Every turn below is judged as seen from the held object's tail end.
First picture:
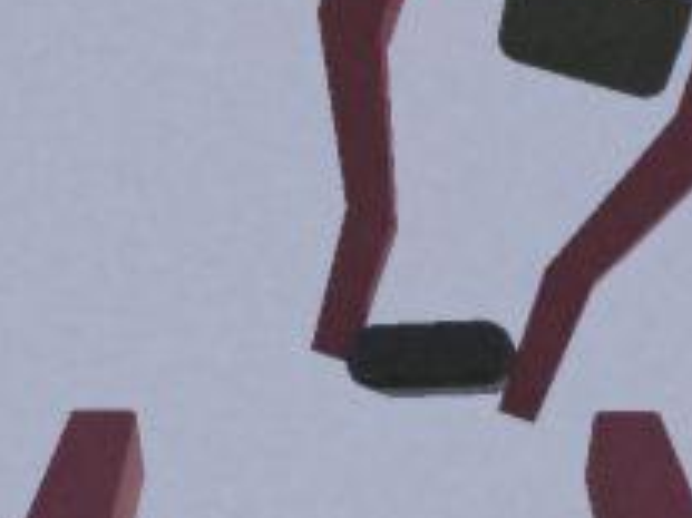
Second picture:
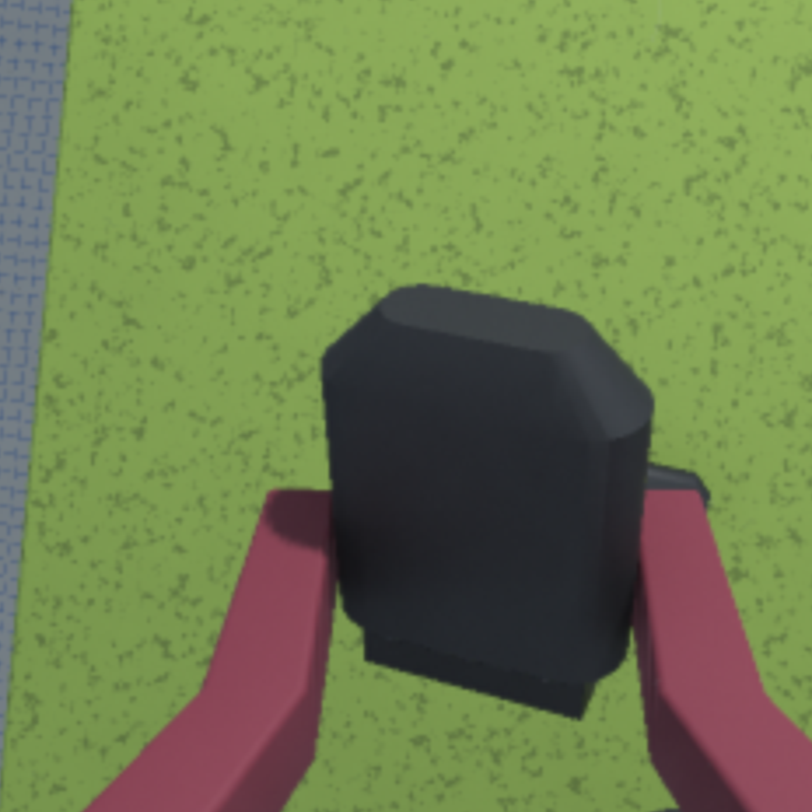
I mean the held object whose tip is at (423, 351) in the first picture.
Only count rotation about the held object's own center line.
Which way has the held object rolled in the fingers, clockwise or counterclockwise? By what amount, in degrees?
20° clockwise
